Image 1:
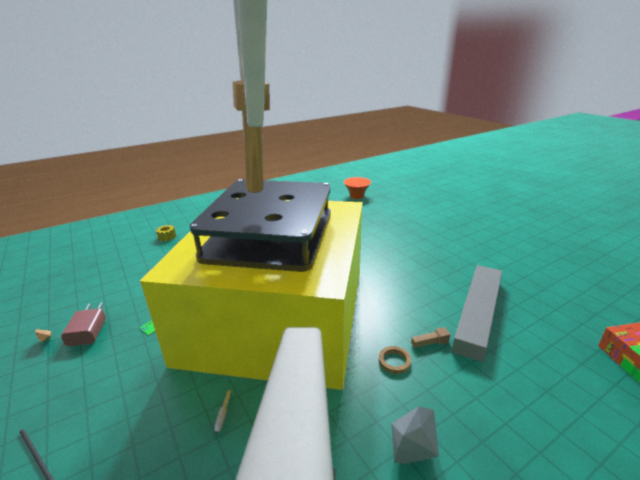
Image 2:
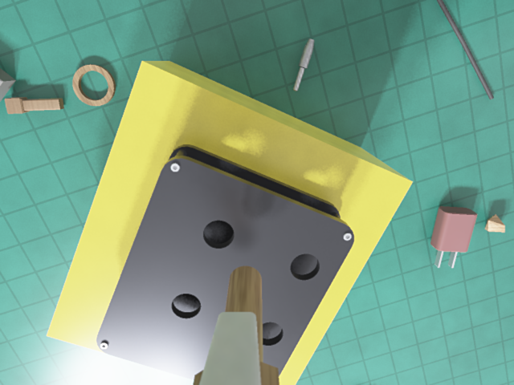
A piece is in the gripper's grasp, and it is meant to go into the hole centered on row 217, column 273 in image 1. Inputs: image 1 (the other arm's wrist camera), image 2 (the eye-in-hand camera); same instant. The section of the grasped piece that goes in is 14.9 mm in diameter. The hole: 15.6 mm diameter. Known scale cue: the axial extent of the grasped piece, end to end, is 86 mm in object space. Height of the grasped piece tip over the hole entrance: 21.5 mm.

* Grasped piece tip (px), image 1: (254, 190)
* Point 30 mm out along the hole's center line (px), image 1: (270, 184)
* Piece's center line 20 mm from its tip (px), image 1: (253, 167)
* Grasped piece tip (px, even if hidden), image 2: (245, 278)
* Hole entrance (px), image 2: (218, 234)
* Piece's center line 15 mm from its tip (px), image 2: (244, 296)
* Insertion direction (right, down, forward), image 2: [-0.07, -0.31, 0.95]
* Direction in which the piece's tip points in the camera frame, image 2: [0.00, -0.30, 0.95]
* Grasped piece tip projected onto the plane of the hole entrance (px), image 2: (243, 257)
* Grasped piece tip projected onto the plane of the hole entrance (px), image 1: (257, 213)

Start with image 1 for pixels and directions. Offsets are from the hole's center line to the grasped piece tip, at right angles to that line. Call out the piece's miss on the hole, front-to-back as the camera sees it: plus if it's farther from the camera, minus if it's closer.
+12 mm

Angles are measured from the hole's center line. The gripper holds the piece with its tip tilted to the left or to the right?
The tip is tilted to the left.

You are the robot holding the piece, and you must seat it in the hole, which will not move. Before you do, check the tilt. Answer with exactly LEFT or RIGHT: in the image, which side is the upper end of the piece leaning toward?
RIGHT
